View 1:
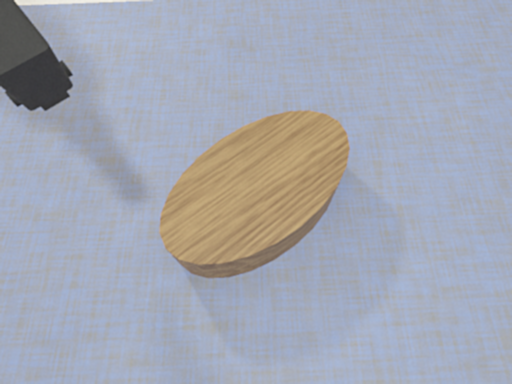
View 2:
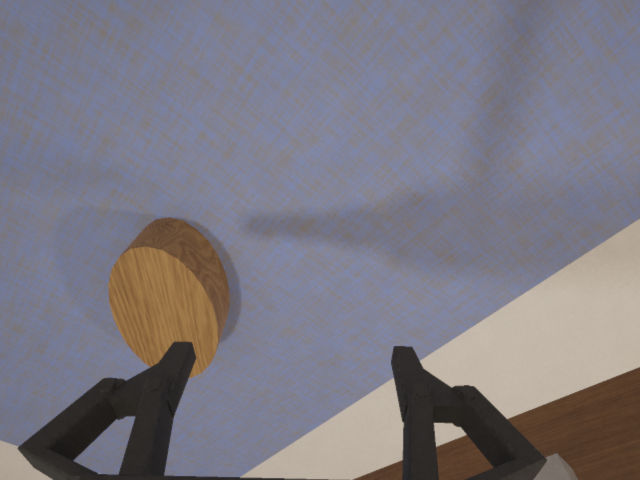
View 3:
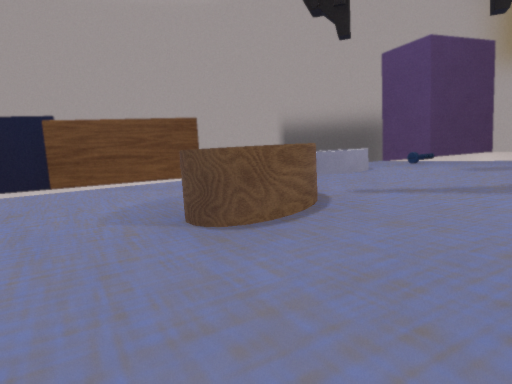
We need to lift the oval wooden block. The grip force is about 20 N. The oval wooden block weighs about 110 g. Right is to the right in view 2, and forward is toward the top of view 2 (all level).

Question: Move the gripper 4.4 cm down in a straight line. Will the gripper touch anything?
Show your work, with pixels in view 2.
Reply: Path of the gripper's tip: (293, 352) to (300, 278)
Height above the table: 9.7 cm to 5.3 cm
Nothing is in the way.
Answer: No.
